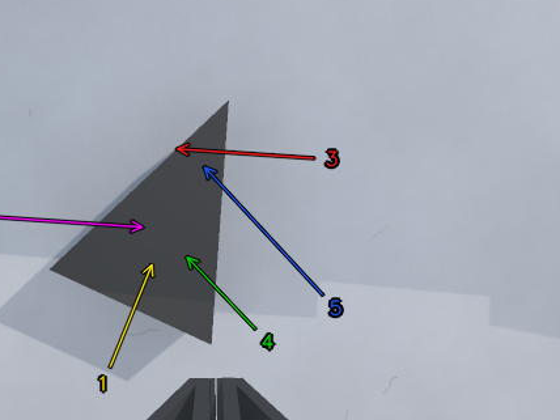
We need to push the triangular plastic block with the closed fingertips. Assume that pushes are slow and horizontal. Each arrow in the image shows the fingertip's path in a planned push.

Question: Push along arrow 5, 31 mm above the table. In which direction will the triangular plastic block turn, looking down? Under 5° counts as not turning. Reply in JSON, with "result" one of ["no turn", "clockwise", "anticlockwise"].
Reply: {"result": "anticlockwise"}
